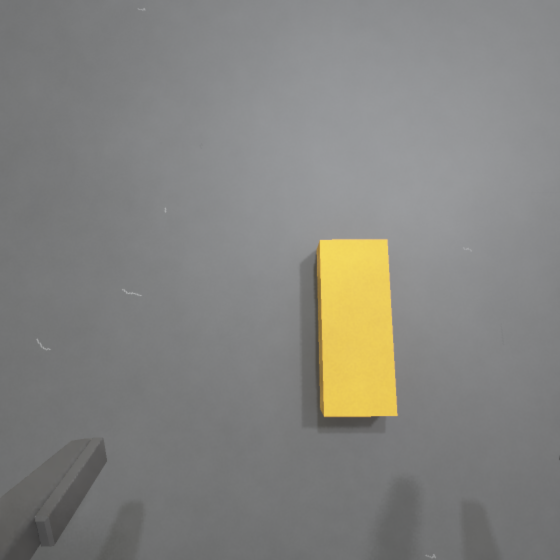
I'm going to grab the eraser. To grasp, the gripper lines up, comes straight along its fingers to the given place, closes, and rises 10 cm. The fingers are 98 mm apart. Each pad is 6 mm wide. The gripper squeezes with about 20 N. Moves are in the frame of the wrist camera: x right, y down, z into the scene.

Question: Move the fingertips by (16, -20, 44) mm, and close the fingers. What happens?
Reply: It's held firmly, and lifts cleanly.

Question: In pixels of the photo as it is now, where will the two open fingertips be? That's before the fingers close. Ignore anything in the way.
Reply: (215, 329) and (506, 327)

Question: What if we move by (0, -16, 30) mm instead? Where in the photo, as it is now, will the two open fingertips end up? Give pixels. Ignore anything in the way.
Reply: (154, 350) and (481, 348)
